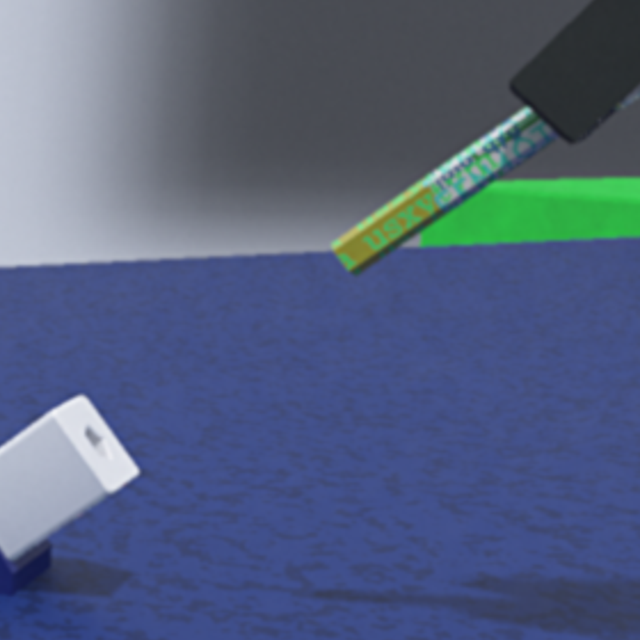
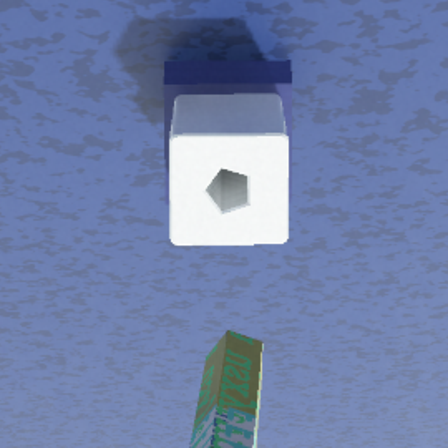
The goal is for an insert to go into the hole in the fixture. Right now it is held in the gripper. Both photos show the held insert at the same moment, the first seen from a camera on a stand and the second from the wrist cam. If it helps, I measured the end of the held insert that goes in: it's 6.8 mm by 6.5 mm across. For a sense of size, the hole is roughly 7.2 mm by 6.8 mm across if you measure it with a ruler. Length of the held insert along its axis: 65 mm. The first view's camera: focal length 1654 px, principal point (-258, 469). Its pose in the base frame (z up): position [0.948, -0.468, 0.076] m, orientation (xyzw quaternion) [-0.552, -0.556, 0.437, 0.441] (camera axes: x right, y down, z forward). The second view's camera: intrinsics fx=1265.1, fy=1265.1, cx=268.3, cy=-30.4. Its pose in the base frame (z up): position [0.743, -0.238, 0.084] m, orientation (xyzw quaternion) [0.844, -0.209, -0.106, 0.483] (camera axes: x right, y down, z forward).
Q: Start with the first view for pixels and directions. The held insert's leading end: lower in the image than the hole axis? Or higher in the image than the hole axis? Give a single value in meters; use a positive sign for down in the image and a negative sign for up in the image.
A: -0.0014
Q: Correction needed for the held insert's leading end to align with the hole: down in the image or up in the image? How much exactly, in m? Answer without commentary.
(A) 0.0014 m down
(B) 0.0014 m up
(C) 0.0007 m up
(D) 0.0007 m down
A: A
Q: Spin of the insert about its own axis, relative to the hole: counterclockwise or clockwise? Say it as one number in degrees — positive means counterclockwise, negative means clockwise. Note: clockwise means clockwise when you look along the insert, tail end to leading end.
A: -1
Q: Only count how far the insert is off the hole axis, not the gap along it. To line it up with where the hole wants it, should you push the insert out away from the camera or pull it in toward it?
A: Push out
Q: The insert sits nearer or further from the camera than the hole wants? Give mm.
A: Nearer, 0.6 mm.
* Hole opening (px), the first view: (97, 442)
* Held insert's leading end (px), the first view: (343, 260)
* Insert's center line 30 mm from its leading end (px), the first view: (508, 145)
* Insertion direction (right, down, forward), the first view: [-0.67, 0.54, 0.50]
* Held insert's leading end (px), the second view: (237, 357)
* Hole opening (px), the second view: (229, 190)
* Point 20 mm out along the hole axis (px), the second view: (229, 238)
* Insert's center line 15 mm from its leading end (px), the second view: (228, 425)
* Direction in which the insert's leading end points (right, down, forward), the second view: [0.04, -0.16, 0.99]
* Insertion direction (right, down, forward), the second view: [-0.04, -0.16, 0.99]
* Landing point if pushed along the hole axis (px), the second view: (233, 198)
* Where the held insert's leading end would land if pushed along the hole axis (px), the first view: (92, 436)
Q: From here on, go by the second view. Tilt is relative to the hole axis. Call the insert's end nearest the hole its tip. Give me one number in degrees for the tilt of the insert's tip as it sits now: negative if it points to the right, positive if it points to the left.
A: -4°
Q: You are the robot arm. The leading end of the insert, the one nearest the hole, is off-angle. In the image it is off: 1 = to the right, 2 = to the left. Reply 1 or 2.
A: 1
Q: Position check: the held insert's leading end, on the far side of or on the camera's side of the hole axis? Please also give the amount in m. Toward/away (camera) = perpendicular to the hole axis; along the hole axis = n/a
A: Far side, 0.0014 m
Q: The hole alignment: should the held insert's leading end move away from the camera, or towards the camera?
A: Towards
